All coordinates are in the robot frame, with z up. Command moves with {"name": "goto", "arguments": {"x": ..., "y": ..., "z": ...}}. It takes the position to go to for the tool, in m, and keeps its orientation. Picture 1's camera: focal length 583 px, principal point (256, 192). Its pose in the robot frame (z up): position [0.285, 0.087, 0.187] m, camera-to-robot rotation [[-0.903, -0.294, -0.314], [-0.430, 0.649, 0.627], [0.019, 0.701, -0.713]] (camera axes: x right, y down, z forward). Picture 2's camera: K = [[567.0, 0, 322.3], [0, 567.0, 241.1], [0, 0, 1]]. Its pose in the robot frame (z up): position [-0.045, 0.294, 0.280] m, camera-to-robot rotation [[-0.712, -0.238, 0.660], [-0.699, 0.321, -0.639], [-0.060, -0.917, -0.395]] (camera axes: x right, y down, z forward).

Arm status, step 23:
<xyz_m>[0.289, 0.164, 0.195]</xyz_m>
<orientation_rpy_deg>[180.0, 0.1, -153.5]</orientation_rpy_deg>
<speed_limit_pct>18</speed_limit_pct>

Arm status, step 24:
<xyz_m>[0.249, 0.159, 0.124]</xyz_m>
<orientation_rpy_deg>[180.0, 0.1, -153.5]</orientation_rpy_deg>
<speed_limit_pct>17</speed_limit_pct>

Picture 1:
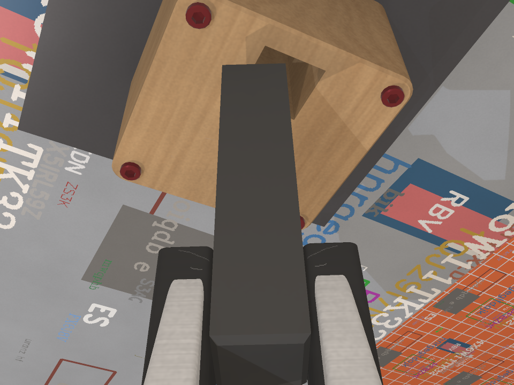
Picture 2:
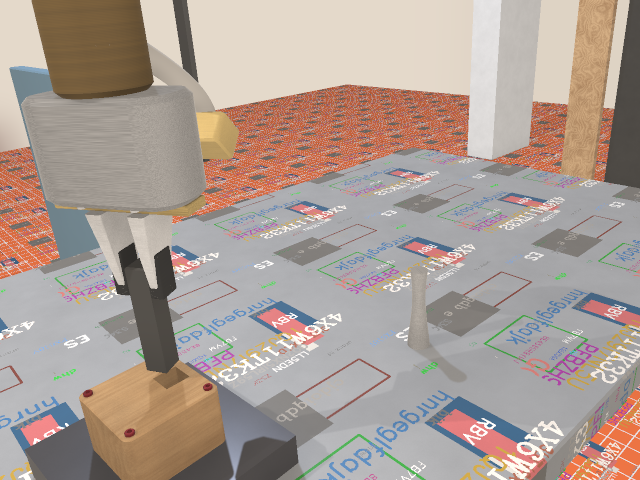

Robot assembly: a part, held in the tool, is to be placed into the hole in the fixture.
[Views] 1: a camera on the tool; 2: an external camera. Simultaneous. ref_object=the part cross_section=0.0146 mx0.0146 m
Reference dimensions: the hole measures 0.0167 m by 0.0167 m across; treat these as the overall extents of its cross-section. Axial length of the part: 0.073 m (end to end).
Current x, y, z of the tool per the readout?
[0.249, 0.159, 0.124]

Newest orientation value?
[180.0, 0.1, -153.5]
